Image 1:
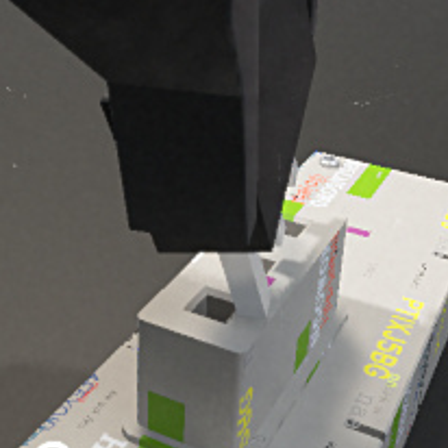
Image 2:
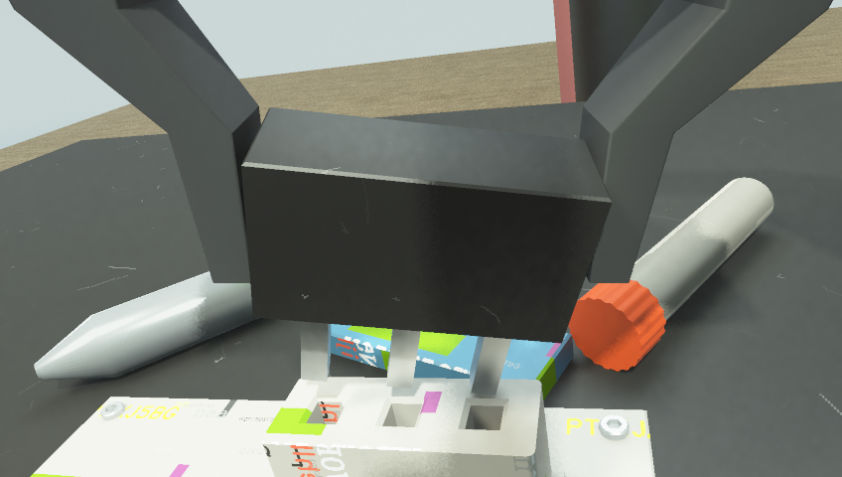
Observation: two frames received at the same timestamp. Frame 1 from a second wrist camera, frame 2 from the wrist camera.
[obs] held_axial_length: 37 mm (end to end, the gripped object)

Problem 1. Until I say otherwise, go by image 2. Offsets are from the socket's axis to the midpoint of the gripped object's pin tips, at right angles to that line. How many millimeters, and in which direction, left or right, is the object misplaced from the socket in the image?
1 mm, right
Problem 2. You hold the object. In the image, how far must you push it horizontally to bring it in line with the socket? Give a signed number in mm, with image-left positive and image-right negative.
+1 mm
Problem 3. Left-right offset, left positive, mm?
-1 mm
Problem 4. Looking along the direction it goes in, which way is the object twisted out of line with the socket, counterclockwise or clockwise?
It's twisted 12.8° counterclockwise out of line.
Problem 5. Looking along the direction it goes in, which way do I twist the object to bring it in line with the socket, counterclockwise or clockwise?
Twist it 12.8° clockwise.
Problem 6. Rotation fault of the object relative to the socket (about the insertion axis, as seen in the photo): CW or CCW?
CCW
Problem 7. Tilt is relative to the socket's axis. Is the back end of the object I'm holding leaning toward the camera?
Yes.
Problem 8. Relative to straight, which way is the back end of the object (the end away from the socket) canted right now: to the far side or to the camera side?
Camera side
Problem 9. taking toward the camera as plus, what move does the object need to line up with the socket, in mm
+2 mm
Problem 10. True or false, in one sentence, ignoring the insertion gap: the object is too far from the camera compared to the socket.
True, it is too far from the camera.
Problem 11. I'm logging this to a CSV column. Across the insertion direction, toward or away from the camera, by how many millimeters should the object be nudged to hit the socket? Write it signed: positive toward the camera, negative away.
2
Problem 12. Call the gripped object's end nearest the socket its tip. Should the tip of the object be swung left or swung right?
It should be swung right.
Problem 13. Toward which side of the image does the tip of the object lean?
Left
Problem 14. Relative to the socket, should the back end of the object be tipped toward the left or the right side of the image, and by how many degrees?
Toward the left side, 13.5 degrees
